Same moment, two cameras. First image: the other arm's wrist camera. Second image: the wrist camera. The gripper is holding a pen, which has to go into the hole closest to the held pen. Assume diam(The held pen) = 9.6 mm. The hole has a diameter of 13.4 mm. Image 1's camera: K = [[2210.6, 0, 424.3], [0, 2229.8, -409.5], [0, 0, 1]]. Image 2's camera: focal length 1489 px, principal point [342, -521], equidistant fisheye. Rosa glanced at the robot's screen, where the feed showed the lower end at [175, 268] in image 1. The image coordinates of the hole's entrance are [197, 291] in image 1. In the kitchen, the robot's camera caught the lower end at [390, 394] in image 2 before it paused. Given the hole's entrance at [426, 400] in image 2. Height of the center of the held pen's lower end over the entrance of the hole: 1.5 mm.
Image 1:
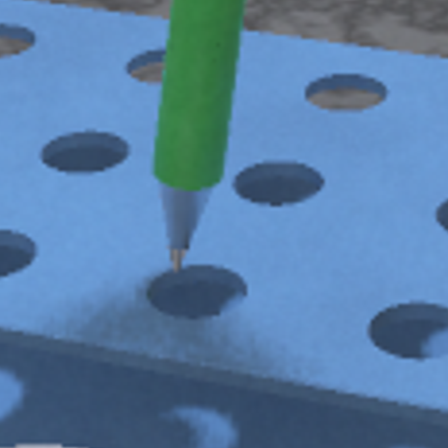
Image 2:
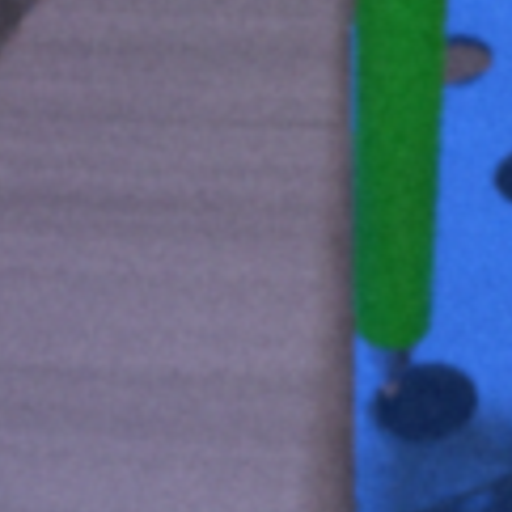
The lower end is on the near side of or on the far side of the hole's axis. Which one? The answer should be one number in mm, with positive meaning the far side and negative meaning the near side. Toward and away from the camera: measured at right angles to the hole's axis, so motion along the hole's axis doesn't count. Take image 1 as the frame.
3.4
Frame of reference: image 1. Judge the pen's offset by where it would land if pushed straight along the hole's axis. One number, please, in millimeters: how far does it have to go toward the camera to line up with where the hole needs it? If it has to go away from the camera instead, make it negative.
+3.4 mm
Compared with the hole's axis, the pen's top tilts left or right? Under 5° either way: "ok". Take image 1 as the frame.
right
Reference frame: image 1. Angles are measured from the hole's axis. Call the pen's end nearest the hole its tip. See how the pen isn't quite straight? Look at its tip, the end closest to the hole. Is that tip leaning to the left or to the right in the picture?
Left
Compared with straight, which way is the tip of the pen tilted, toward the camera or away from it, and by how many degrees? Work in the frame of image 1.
Away from the camera, 4°
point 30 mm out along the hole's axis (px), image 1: [194, 82]
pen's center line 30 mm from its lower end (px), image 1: [200, 68]
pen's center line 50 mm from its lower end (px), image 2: [398, 109]
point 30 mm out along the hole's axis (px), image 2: [399, 253]
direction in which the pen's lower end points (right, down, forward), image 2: [0.00, 0.96, 0.28]
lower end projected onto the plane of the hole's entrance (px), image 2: [391, 400]
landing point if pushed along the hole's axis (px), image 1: [176, 278]
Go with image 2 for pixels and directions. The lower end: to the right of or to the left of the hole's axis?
left
